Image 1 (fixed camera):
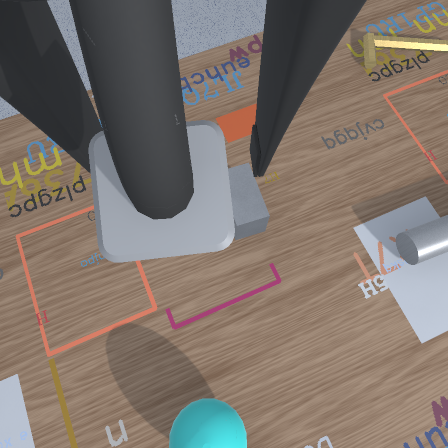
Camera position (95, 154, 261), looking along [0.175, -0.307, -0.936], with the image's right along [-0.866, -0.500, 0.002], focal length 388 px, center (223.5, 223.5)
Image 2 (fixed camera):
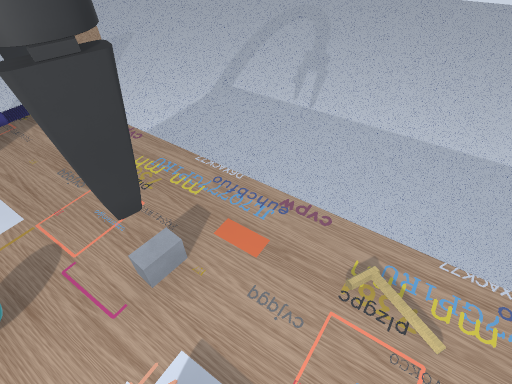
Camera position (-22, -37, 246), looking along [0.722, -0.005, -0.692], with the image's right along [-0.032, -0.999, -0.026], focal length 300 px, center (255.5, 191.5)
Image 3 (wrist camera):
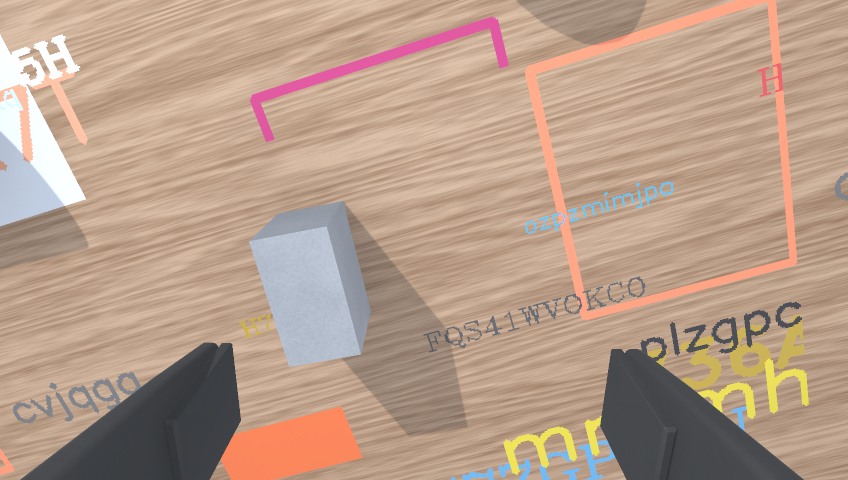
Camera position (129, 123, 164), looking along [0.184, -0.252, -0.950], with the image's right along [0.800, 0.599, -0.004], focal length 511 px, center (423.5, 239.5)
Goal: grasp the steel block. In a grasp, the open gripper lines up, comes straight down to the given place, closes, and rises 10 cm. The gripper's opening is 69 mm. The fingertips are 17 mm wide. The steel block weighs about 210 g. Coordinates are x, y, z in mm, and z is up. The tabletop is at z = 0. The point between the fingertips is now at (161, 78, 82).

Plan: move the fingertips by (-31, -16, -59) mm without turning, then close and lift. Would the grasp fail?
No

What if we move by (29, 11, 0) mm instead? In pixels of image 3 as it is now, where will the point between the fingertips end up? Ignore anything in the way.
(576, 424)

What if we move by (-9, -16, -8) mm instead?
(339, 392)

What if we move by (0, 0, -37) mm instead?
(422, 300)

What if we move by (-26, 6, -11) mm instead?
(331, 261)

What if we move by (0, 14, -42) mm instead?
(454, 253)
